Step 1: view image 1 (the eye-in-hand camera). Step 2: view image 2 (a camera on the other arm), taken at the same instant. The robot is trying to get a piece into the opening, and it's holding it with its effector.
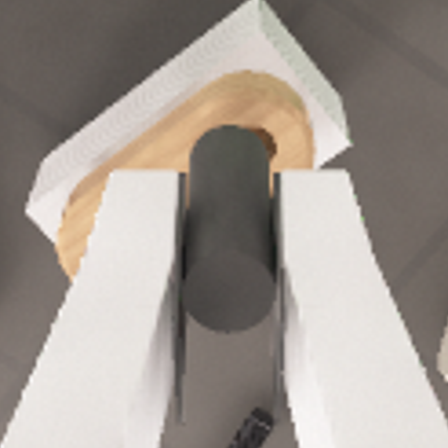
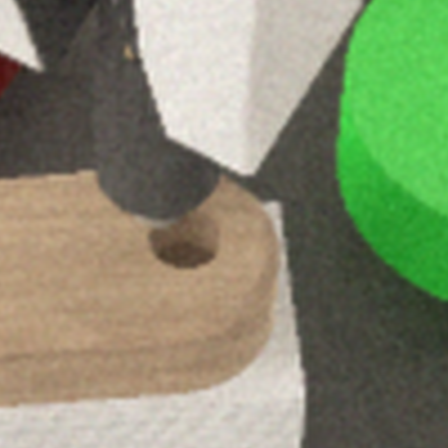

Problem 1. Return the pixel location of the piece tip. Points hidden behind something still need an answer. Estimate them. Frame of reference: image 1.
(228, 148)
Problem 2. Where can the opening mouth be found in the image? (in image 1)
(253, 148)
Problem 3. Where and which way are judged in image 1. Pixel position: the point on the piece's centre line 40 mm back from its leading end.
(228, 265)
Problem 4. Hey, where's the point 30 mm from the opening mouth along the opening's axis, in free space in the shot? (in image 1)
(257, 230)
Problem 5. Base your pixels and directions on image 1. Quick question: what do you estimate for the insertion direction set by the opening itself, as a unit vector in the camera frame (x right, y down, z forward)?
[0.00, -0.43, 0.91]
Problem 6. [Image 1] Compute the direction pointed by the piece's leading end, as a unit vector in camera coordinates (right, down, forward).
[0.00, -0.43, 0.91]
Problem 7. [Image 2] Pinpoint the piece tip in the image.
(157, 204)
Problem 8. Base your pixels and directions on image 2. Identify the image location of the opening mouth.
(185, 238)
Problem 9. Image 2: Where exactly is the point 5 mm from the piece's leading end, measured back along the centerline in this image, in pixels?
(158, 173)
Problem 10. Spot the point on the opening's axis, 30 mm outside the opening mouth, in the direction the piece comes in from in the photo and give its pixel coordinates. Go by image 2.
(191, 36)
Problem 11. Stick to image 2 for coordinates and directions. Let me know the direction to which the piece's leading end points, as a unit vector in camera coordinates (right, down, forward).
[0.04, 0.45, 0.89]
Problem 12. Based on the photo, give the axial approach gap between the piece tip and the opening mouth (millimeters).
2 mm
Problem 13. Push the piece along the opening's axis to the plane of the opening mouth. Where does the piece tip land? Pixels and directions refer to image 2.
(157, 216)
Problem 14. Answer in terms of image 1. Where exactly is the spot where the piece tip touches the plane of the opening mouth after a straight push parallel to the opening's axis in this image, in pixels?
(228, 143)
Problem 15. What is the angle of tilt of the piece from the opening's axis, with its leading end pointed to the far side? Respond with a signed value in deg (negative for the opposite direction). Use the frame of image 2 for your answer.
0
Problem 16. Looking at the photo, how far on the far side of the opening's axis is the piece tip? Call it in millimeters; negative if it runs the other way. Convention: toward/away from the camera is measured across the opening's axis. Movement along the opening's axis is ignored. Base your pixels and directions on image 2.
3
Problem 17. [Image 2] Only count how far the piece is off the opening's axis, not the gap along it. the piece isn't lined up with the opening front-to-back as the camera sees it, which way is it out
back, away from the camera
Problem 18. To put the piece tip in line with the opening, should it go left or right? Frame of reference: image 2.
Right
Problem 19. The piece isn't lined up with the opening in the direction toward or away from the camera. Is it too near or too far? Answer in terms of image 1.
Too near
